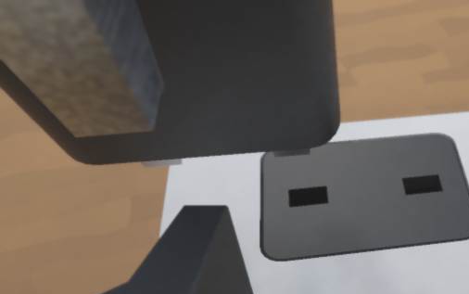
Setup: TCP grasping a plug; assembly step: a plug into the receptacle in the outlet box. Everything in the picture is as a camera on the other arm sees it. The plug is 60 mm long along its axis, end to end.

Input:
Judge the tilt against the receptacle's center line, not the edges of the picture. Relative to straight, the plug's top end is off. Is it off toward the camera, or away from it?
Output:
toward
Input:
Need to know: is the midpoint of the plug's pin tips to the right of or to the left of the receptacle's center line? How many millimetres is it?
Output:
23 mm left
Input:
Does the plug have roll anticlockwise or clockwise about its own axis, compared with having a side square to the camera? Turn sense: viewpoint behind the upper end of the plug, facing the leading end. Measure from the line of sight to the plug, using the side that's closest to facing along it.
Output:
Clockwise
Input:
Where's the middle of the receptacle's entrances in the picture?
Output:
[365, 190]
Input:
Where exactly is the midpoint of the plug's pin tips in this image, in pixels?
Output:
[228, 151]
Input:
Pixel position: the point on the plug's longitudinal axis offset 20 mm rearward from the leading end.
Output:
[200, 89]
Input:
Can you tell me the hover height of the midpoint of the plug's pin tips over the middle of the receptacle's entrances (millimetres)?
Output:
10
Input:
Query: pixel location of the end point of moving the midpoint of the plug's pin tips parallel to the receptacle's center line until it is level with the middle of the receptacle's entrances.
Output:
[241, 195]
